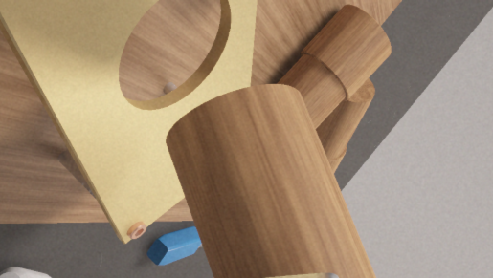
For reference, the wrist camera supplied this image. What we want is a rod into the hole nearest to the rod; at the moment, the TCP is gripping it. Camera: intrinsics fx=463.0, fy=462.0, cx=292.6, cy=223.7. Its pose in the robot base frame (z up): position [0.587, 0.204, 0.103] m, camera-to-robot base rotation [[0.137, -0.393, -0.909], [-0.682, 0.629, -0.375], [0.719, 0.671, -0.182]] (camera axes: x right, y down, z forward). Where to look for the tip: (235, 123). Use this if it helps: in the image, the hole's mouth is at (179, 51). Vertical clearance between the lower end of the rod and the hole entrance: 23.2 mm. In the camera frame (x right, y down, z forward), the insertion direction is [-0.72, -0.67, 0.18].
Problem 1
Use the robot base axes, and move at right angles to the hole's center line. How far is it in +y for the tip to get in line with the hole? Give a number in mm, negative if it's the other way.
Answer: -4.2

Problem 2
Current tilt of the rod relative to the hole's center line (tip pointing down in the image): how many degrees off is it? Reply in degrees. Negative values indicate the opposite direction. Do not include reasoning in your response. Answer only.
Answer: -25.4

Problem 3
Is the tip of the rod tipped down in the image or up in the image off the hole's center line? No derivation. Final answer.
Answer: Up

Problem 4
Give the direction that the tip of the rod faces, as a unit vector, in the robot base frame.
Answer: [0.19, -0.39, -0.90]

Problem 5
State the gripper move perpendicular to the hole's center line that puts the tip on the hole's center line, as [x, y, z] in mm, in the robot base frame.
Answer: [-0.5, -4.2, 0.0]

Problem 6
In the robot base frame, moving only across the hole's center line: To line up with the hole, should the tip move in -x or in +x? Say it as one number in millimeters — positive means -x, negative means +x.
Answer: 0.5

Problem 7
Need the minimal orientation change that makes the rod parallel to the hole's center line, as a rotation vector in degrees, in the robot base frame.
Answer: [23, 11, 0]

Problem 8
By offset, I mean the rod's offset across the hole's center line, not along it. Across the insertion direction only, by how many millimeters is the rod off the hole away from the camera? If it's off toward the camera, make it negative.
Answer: -2.4 mm

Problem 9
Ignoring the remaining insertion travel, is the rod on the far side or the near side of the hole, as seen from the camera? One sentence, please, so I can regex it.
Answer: It is on the near side.
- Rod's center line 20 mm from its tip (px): (268, 208)
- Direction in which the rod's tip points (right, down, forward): [-0.36, -0.92, 0.14]
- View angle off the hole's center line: 56.2°
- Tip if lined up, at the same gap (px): (249, 114)
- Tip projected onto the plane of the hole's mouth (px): (164, 59)
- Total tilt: 25.5°
